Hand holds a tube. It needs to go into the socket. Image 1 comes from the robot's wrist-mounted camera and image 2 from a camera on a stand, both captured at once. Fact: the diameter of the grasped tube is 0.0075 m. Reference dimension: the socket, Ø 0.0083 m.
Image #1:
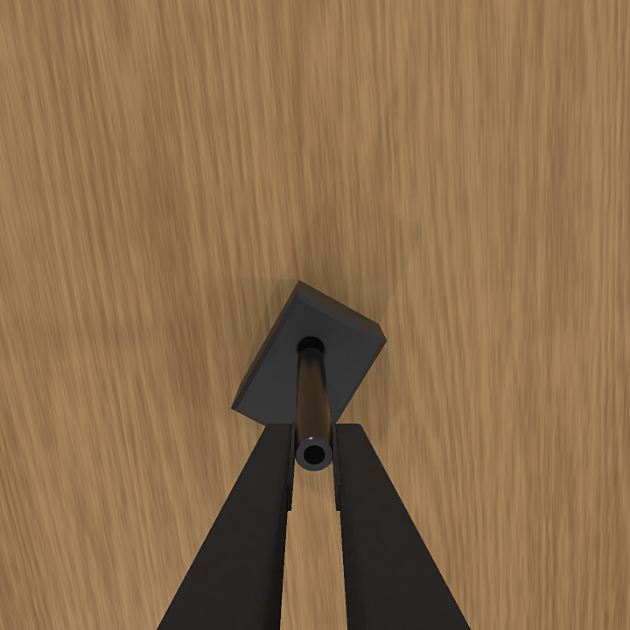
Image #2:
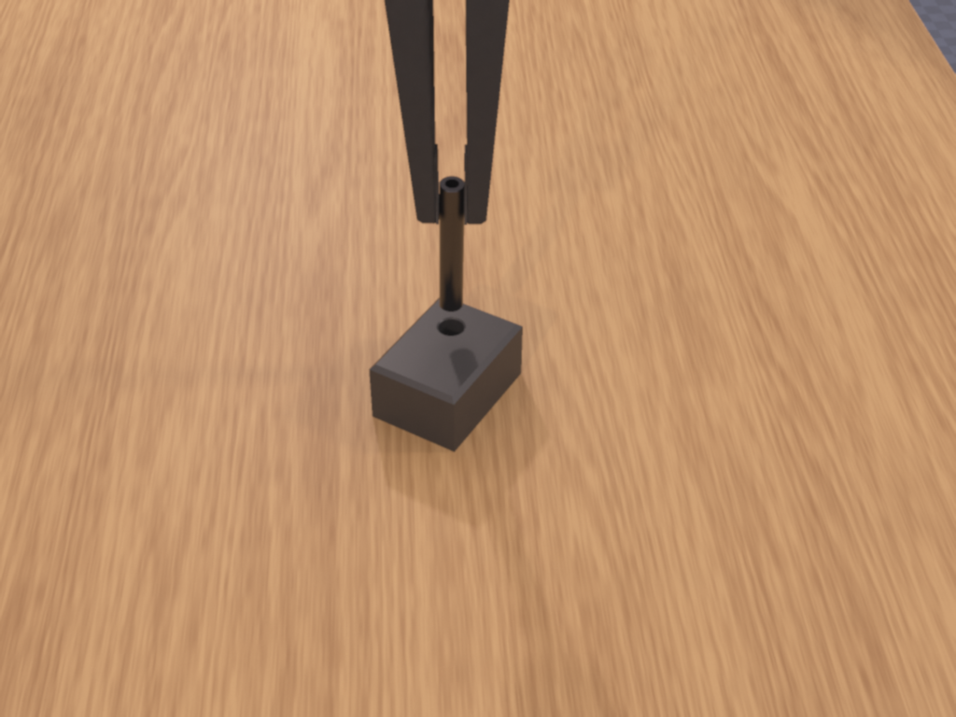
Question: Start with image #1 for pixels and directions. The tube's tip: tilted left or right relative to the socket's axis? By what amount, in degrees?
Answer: 1 degree left

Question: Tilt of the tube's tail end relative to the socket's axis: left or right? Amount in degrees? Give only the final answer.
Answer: 1 degree right

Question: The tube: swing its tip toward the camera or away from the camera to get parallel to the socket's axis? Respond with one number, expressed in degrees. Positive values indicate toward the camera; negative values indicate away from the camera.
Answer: -4
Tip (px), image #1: x=310, y=360
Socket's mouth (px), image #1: x=310, y=350
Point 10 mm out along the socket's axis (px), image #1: x=310, y=360
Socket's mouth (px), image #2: x=451, y=326
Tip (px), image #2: x=451, y=303
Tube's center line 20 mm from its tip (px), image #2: x=451, y=255
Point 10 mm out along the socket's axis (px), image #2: x=450, y=302
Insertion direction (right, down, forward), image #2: [0.00, 0.74, 0.67]
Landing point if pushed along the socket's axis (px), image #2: x=451, y=326
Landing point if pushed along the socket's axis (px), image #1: x=310, y=350

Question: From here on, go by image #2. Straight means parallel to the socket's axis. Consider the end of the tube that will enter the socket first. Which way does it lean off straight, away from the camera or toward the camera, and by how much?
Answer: Away from the camera, 4°

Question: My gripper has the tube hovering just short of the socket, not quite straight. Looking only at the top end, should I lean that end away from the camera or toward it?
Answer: Away from the camera.
